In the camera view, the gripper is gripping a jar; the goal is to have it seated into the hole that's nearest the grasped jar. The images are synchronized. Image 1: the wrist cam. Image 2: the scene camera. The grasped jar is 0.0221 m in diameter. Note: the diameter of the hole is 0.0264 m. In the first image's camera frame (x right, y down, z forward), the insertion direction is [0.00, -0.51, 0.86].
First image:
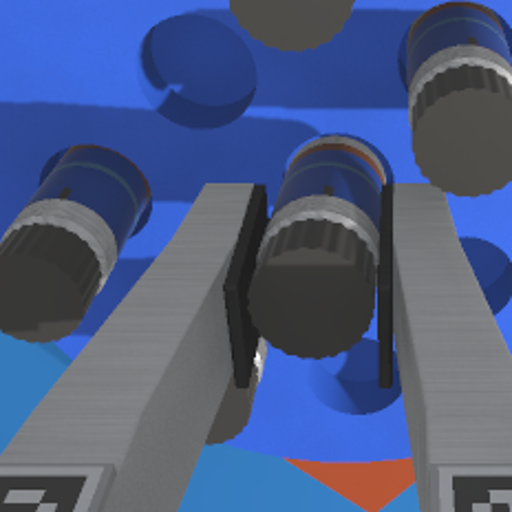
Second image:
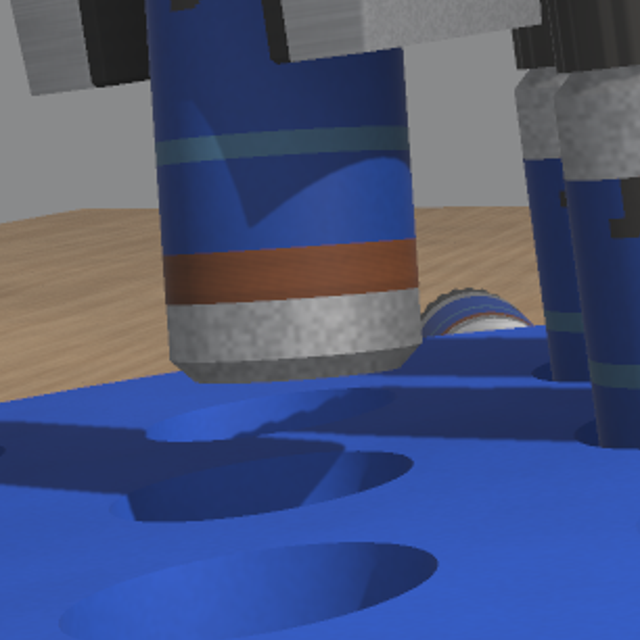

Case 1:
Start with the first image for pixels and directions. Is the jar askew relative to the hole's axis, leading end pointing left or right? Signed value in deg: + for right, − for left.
1
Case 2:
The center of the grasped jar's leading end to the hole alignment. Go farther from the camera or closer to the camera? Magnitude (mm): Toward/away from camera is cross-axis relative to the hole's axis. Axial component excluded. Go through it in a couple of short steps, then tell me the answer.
The first image: leading end at (336, 180), hole at (338, 184)
The second image: leading end at (298, 373), hole at (262, 484)
Let g be the gap along the axis, d the offset away from the first image's camera, and s the offset to the right in the first image
s ≈ -0.5 mm
In the first image it looks -0.9 mm out along the axis: 0.46 g + 0.89 d = -0.9
In the second image it looks 9.1 mm out along the axis: 0.98 g - 0.09 d - 0.15 s = 9.1
Solving: g = 8.7 mm, d = -5.5 mm
Answer: 5.5 mm farther
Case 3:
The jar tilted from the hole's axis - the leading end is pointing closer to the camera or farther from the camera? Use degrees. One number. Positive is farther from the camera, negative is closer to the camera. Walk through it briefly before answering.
If it were straight, the jar would be seen about 27° from end-on
It's seen about 21° from end-on
Its rear end leans 27 - 21 = 6° closer to the camera, so its leading end points farther from the camera
Answer: 6
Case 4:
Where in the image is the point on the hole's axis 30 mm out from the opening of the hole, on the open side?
(329, 250)
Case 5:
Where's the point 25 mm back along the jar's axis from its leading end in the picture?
(327, 225)
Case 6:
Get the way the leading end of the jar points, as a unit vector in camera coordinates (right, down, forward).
[0.01, -0.42, 0.91]
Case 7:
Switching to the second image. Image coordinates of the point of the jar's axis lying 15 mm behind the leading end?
(286, 203)
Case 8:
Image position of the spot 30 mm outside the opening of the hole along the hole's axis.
(212, 141)
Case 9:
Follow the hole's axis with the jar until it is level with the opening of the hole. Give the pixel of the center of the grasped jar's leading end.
(312, 470)
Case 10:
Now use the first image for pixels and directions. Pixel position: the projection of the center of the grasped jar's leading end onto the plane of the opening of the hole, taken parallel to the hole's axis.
(339, 163)
